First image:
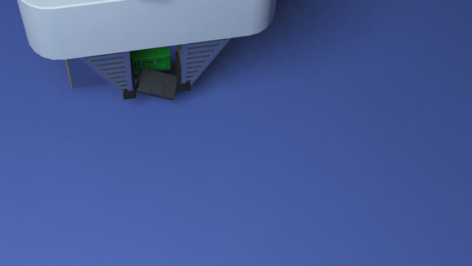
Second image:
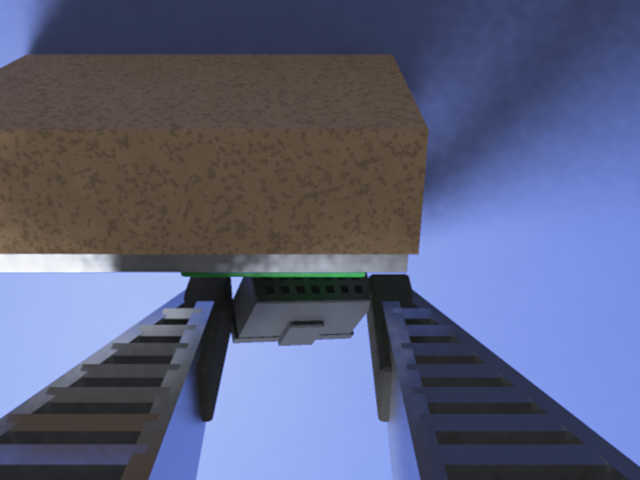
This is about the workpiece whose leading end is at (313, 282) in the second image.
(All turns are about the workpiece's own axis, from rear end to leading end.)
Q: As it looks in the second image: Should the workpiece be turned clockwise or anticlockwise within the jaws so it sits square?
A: Clockwise
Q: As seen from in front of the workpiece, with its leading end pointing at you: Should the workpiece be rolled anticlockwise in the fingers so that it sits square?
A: No
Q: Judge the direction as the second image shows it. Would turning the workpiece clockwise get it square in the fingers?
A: Yes
